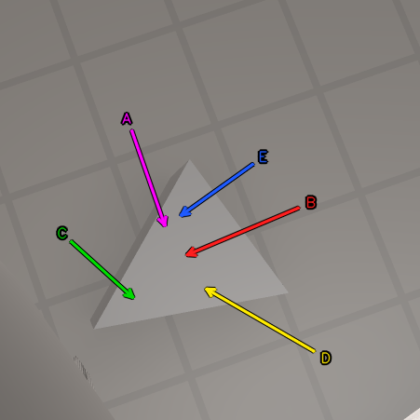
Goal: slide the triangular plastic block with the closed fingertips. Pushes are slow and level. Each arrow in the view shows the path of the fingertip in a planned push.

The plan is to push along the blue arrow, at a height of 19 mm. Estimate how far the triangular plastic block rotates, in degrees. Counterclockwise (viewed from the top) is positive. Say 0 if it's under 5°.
13
